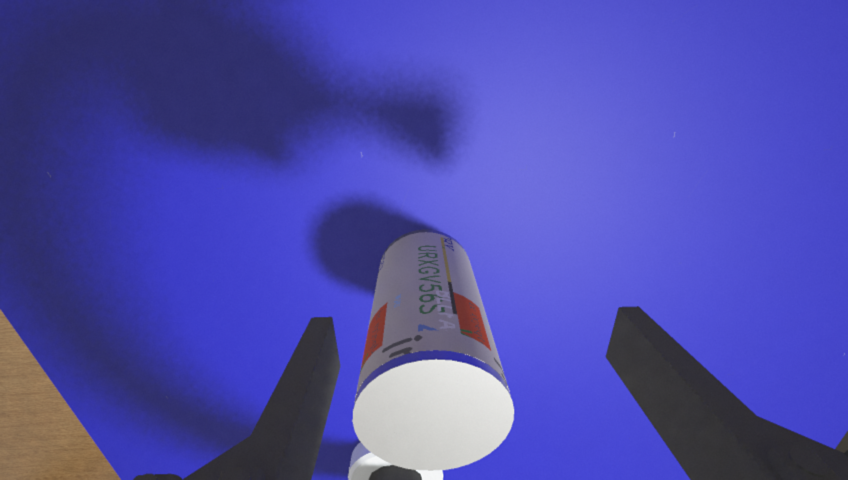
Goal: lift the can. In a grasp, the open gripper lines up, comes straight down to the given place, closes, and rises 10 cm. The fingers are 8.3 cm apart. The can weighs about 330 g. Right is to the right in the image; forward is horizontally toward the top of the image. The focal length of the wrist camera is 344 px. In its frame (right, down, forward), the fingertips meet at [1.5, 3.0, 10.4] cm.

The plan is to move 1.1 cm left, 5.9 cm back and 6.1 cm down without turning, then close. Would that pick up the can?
Yes.

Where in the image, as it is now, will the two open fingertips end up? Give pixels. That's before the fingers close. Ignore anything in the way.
[351, 351] and [507, 345]

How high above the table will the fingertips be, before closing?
7.7 cm

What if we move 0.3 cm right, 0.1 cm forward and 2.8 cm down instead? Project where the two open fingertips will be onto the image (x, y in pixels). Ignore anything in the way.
[361, 290] and [582, 282]

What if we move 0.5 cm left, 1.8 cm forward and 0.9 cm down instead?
[319, 276] and [593, 267]
